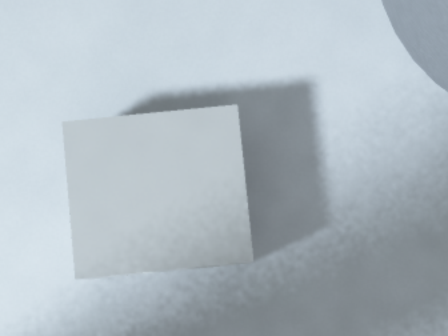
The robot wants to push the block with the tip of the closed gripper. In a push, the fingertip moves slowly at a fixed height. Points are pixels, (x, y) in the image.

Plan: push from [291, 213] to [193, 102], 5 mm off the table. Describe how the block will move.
It slides, and turns counterclockwise by about 30° (seen from above).
